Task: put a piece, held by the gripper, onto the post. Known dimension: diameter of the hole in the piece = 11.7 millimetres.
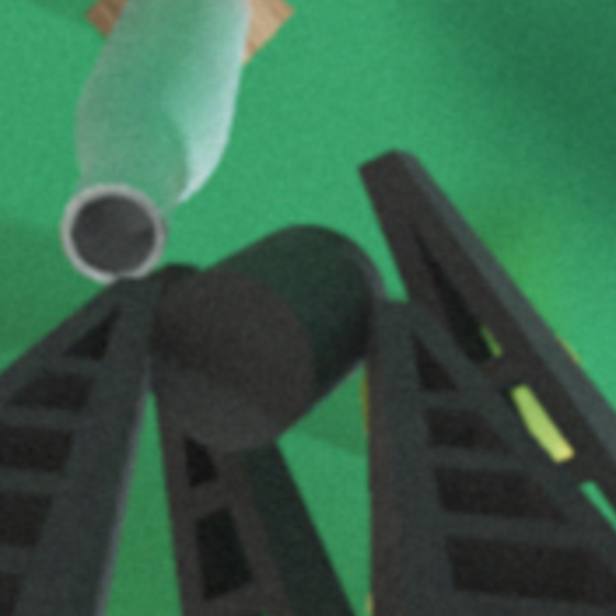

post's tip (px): x=113, y=235
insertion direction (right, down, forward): [0.11, -0.38, 0.92]
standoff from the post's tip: 5 mm
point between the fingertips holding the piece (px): x=265, y=319
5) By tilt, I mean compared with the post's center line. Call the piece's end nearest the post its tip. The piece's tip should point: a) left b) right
a
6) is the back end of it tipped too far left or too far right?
left
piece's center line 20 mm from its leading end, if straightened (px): x=308, y=390
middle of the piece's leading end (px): x=310, y=303
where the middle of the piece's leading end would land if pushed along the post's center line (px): x=311, y=285
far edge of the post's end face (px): x=105, y=283
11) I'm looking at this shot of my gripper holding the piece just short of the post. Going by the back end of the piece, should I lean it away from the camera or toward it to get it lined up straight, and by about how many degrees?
Away from the camera, 5°
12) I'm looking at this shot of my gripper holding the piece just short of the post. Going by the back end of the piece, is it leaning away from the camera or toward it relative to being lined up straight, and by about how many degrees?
Toward the camera, 5°
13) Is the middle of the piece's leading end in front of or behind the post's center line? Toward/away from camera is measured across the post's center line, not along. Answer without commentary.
behind
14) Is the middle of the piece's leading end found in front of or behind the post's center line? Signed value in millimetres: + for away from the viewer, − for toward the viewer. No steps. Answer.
2
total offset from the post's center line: 21 mm
